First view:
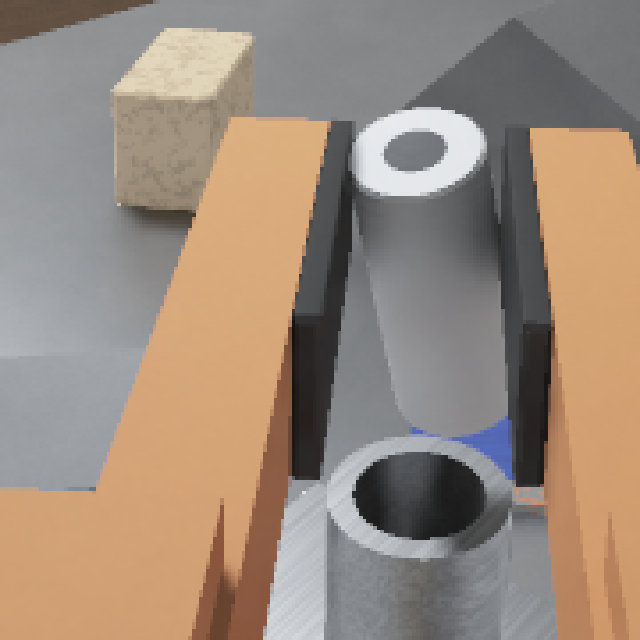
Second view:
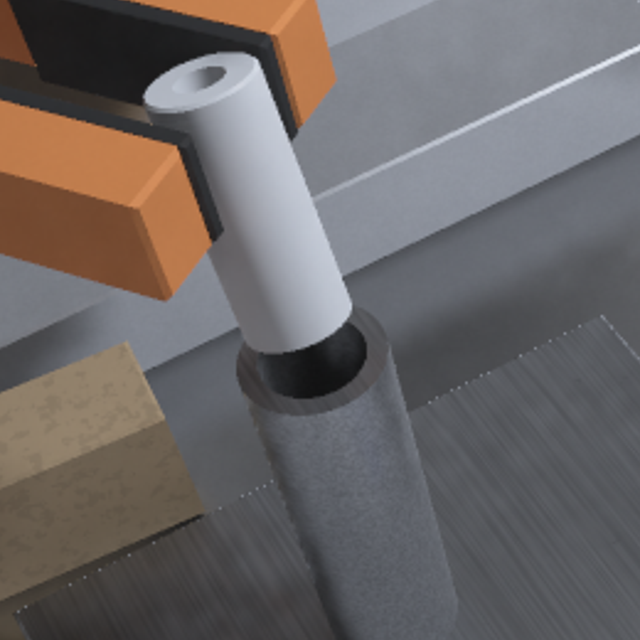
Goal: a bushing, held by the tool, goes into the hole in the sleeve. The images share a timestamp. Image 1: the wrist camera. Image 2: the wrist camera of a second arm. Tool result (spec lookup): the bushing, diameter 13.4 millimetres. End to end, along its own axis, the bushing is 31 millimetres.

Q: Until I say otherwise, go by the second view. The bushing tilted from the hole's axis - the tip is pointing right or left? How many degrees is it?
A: right, 4.0 degrees
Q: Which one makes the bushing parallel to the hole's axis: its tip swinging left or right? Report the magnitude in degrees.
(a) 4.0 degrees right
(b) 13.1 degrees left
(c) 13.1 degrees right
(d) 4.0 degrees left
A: d
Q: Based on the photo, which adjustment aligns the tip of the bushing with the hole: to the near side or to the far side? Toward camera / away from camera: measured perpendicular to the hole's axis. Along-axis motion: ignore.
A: far side
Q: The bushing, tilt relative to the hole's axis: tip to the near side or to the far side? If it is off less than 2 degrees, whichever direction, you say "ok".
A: near side
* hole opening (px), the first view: x=419, y=493
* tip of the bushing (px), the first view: x=458, y=384
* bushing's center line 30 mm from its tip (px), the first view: x=417, y=162
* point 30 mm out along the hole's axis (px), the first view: x=428, y=235
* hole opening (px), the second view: x=312, y=356
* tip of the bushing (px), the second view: x=298, y=320
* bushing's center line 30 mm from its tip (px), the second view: x=204, y=92
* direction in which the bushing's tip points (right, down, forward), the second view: [0.23, 0.74, 0.63]
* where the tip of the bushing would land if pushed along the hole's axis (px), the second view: x=318, y=383
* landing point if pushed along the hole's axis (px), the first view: x=454, y=476
